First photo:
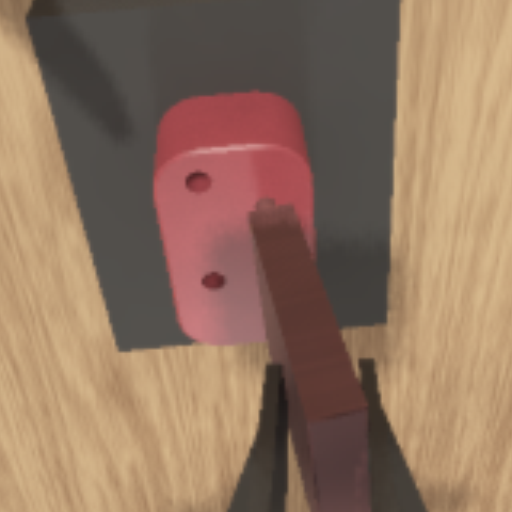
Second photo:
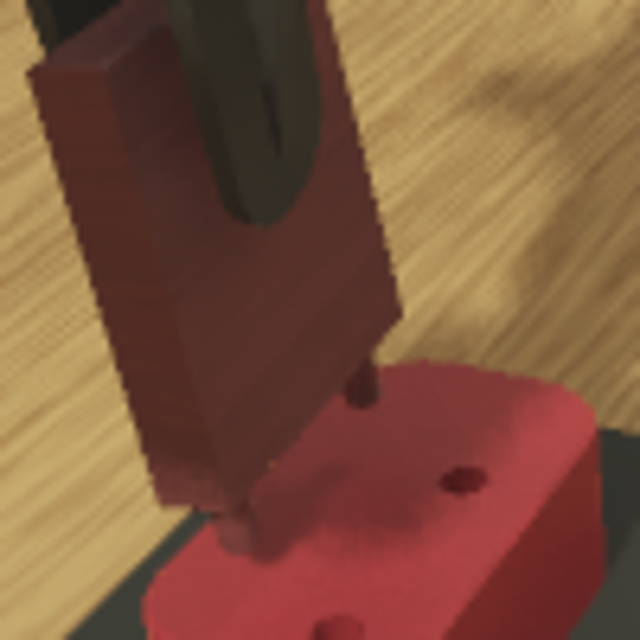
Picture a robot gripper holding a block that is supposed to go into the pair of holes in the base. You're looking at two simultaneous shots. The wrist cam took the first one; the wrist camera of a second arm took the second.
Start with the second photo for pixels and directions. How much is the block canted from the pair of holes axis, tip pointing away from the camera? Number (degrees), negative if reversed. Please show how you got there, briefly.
If it were straight, the block would be seen about 57° from end-on
It's seen about 60° from end-on
Its tail end leans 60 - 57 = 3° away from the camera, so its tip points towards the camera
Final answer: -3
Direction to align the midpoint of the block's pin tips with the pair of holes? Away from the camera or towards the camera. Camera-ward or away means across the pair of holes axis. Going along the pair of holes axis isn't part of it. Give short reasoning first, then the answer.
The second photo: tip at (306, 470), pair of holes at (404, 552)
The first photo: tip at (271, 256), pair of holes at (206, 234)
Let g be the gap along the axis, d the offset away from the second photo's camera, and s the offset to the right in the second photo
s ≈ -9.7 mm
In the second photo it looks 10.4 mm out along the axis: 0.81 g + 0.58 d + 0.01 s = 10.4
In the first photo it looks 14.5 mm across the axis (right is positive): 0.63 d - 0.77 s = 14.5
Solving: g = 5.0 mm, d = 11.2 mm
Final answer: towards
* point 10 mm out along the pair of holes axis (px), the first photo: (206, 265)
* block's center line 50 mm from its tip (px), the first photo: (329, 446)
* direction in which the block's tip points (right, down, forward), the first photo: [-0.22, -0.55, 0.81]
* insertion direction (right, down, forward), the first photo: [-0.09, -0.58, 0.81]
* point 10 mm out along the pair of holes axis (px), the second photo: (395, 476)
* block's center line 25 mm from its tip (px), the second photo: (253, 277)
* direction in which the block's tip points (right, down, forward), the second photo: [0.22, 0.90, 0.38]
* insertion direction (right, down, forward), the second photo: [0.09, 0.90, 0.42]
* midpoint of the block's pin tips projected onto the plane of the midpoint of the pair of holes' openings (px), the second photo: (311, 507)
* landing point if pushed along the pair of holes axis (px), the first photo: (269, 240)
